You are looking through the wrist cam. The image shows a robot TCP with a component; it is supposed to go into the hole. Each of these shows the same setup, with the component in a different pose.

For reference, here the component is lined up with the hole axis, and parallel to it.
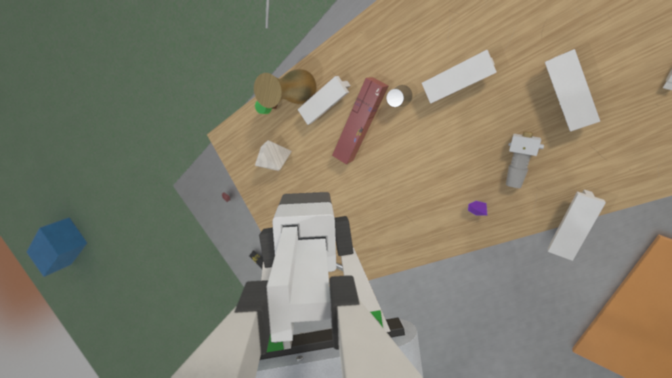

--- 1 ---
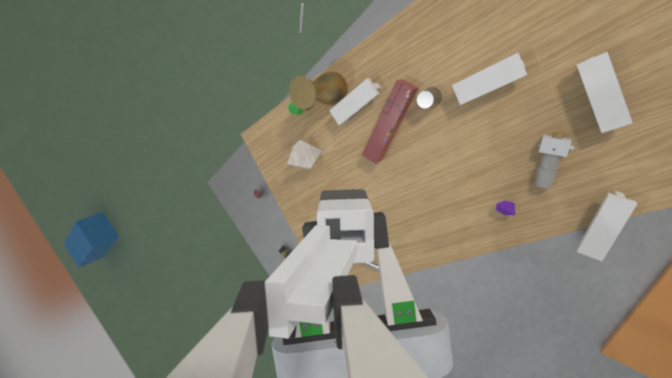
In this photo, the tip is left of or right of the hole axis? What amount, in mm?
6 mm left

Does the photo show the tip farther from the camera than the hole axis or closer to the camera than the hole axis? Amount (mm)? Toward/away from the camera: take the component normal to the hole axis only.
3 mm closer

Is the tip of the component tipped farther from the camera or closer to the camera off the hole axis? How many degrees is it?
0°
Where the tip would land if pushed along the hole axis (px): [336, 233]

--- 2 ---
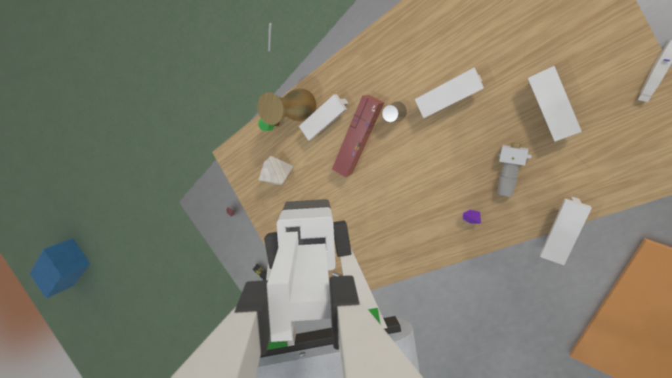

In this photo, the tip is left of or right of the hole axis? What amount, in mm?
0 mm

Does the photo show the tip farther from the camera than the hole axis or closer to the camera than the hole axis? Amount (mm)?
3 mm closer

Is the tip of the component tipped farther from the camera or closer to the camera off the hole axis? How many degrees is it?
0°
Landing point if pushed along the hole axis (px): [306, 240]
